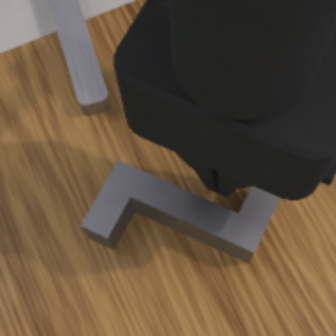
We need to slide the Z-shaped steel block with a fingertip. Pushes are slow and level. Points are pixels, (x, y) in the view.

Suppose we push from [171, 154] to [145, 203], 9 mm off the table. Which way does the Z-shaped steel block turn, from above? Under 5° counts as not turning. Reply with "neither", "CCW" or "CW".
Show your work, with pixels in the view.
In the view, it goes mostly down.
The center of mass is at [184, 212].
The push's line passes left of the center of mass.
Pushing down, left of the center of mass, turns it counterclockwise.
Answer: CCW
